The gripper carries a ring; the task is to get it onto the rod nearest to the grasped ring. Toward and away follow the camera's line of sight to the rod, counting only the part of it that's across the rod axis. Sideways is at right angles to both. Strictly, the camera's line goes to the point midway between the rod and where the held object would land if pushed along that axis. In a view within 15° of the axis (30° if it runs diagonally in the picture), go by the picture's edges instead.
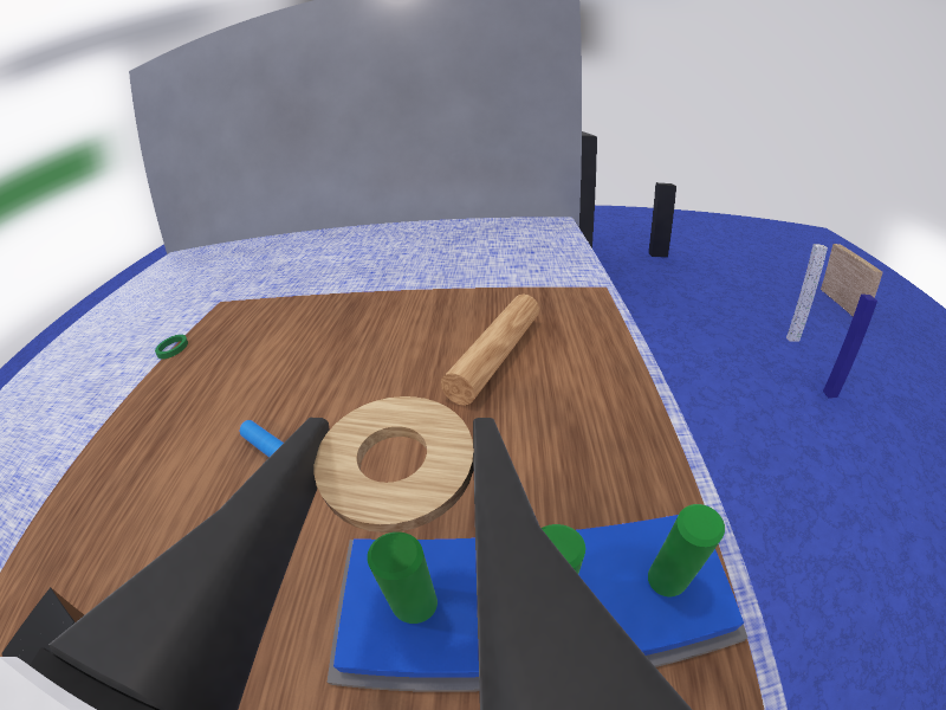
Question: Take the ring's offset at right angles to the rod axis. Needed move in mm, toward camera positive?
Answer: 9.7 mm
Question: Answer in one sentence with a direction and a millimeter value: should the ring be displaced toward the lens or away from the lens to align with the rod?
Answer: It should be displaced 9.7 mm toward the lens.
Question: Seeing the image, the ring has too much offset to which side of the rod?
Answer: The right
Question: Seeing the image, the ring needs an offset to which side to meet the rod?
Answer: The left
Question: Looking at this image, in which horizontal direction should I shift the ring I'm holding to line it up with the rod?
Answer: To the left.
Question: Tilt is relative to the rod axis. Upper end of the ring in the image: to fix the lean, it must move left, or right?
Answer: right
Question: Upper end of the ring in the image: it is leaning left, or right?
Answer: left
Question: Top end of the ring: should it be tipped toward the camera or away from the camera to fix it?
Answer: away
